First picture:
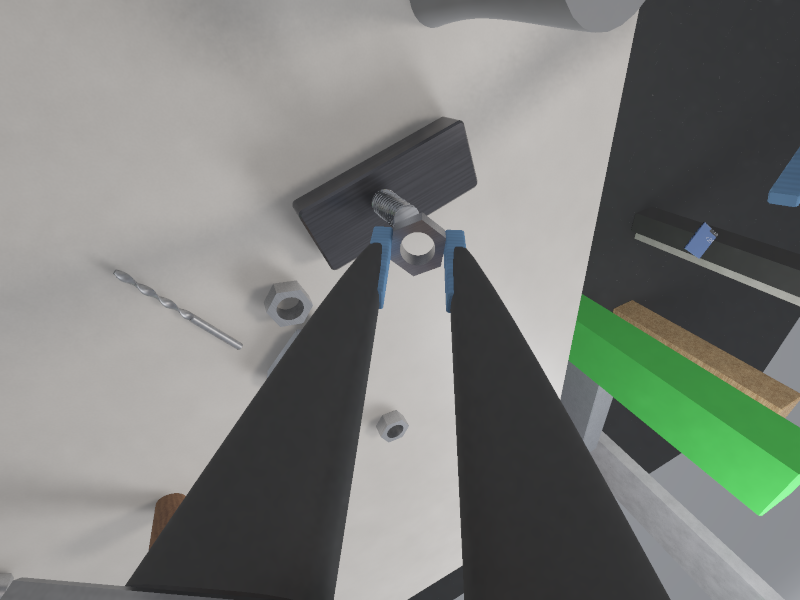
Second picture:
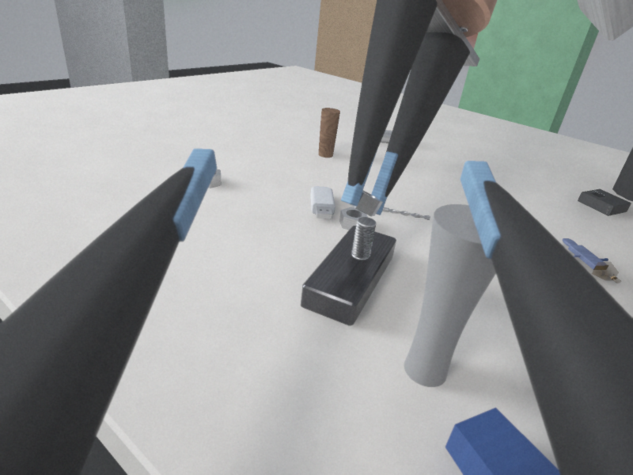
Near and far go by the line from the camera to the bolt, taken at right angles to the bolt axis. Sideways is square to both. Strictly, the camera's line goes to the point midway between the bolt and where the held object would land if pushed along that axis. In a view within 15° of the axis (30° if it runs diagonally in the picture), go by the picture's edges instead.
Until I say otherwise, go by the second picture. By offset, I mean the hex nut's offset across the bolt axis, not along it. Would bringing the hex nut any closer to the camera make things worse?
No
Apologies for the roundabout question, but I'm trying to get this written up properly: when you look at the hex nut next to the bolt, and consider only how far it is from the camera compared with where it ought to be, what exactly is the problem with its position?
It's too far from the camera
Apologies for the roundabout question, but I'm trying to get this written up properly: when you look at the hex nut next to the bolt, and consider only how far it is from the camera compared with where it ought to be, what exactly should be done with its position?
Move it closer to the camera
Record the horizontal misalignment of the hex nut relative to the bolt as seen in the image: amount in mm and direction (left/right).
6 mm left
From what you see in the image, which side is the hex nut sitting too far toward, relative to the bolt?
The left
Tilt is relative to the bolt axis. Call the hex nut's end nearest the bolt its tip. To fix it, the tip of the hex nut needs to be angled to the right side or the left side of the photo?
It needs to be angled to the right side.
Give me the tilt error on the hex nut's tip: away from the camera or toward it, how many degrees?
Toward the camera, 20°
